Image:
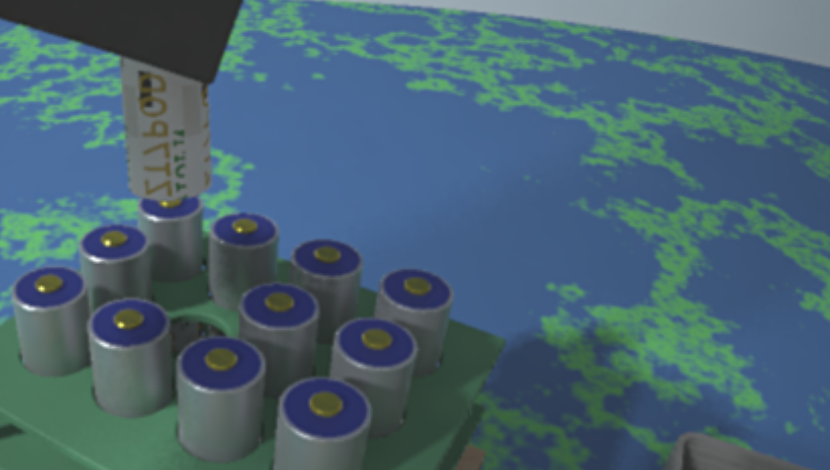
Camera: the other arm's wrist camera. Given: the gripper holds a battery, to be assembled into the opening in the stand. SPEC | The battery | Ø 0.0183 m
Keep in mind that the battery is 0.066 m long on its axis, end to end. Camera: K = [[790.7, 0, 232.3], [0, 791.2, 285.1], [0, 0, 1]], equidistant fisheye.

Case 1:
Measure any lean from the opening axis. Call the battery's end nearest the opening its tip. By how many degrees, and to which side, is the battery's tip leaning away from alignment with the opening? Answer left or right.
2.3 degrees, right
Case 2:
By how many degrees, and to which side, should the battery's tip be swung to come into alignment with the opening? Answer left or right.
2.3 degrees, left
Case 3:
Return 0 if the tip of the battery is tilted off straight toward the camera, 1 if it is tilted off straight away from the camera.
0
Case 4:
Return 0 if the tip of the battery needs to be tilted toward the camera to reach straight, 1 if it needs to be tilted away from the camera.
1
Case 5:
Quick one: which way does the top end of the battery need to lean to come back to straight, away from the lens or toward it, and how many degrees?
Toward the lens, 7.0°
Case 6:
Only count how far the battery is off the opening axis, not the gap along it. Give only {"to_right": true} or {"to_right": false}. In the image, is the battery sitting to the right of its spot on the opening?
{"to_right": false}
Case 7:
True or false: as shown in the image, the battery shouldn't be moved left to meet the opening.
True
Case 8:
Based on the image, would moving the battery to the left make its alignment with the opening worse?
Yes
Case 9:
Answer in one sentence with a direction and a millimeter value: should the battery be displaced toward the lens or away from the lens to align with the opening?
It should be displaced 3.6 mm away from the lens.
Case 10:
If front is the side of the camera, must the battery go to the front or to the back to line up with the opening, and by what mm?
To the back, 3.6 mm.
